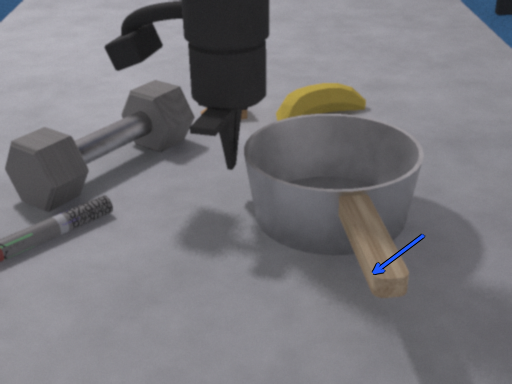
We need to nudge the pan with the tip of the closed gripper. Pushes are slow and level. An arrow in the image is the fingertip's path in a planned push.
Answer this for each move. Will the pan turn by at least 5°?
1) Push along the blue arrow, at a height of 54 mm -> Yes.
